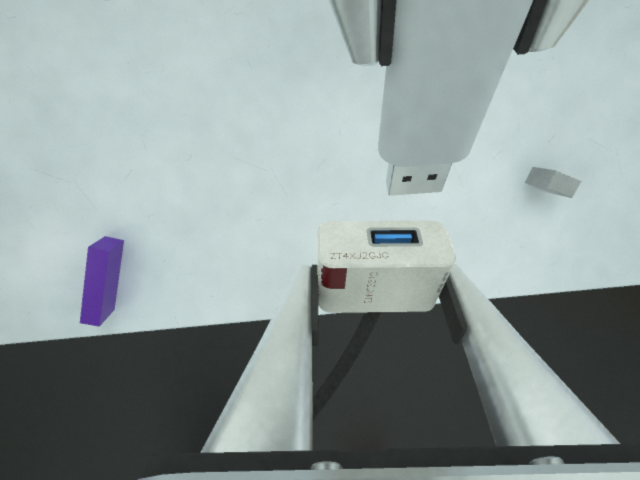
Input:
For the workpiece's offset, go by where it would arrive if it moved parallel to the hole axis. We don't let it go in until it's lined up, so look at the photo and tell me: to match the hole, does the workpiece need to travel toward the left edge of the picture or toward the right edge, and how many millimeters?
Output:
Toward the left edge, 1.4 mm
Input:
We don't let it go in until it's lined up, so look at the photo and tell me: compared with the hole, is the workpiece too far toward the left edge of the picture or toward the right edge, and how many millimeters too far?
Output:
Toward the right edge, 1.4 mm
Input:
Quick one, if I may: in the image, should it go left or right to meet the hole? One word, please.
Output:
left
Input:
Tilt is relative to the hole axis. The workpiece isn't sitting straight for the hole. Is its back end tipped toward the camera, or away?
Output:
Toward
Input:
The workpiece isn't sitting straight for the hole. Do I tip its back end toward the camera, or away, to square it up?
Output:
Away
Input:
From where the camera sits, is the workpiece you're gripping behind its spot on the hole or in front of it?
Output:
Behind
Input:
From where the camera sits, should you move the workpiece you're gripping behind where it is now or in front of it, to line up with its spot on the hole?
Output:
In front
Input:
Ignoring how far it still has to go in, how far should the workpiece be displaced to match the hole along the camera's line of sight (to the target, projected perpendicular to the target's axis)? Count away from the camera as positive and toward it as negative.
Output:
-0.9 mm
